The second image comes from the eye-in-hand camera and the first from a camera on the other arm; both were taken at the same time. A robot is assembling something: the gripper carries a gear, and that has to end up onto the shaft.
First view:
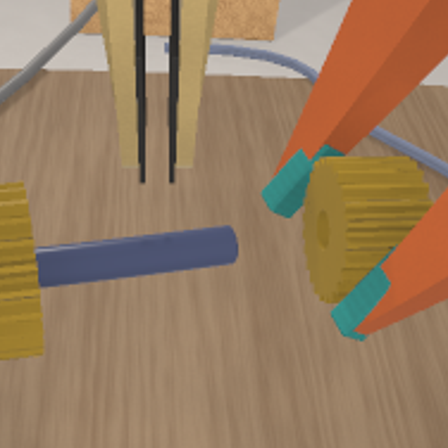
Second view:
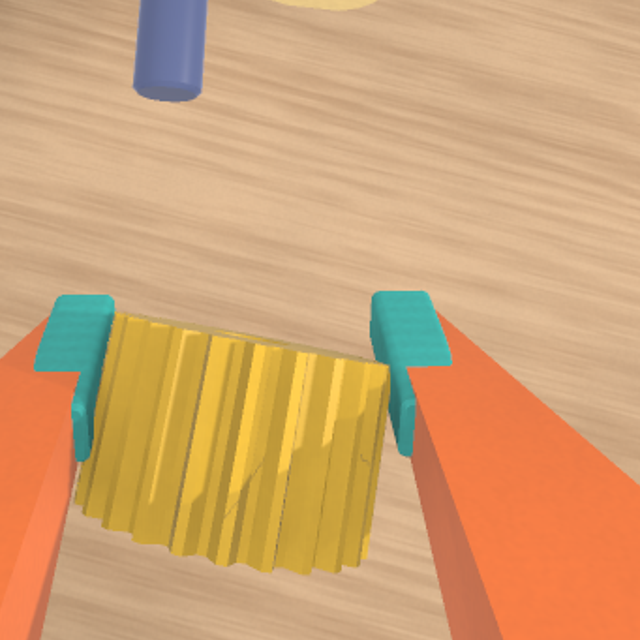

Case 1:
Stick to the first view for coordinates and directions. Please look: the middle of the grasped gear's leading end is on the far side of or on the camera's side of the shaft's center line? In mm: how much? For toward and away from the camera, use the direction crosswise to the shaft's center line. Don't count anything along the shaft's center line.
far side, 16.0 mm
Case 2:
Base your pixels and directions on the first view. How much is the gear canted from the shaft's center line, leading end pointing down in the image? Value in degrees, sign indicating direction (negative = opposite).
-6
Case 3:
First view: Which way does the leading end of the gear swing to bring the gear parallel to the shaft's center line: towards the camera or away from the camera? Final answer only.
towards
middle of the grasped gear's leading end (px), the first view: [323, 230]
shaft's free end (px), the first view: [232, 244]
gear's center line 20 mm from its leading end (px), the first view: [402, 227]
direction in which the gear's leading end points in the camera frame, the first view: [-0.99, 0.01, -0.12]
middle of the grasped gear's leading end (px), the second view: [253, 338]
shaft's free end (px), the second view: [167, 94]
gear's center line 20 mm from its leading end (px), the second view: [221, 513]
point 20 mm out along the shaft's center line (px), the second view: [153, 269]
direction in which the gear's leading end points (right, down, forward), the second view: [0.18, -0.95, 0.23]
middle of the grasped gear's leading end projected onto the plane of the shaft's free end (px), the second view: [263, 121]
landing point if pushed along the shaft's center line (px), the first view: [211, 244]
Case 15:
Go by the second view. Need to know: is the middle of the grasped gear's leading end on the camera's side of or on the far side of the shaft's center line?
far side
